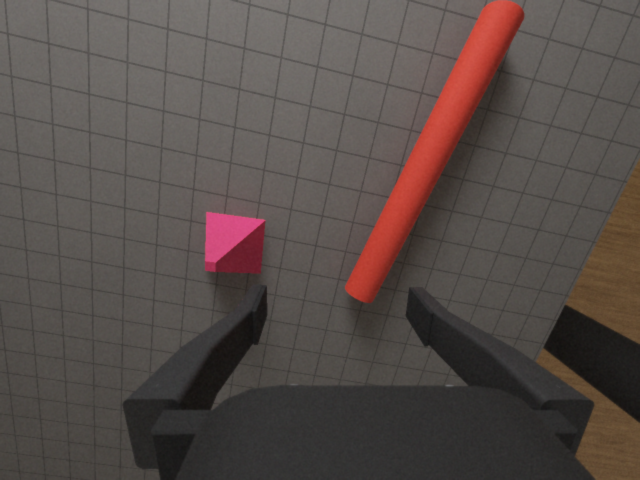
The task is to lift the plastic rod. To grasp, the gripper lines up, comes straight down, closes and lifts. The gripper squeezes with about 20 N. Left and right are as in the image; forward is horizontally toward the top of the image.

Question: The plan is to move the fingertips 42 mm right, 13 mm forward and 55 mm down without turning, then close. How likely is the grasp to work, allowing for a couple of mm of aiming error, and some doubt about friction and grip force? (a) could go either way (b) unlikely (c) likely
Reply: b

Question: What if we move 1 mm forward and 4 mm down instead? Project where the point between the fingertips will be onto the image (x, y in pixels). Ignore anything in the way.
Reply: (337, 295)

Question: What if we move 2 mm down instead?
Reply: (337, 298)

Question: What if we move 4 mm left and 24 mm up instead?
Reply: (332, 328)

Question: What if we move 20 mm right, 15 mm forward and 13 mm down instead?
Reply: (372, 264)

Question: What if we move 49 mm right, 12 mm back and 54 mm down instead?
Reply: (397, 278)

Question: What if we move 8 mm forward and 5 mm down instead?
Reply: (337, 281)

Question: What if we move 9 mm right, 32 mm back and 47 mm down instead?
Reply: (343, 308)
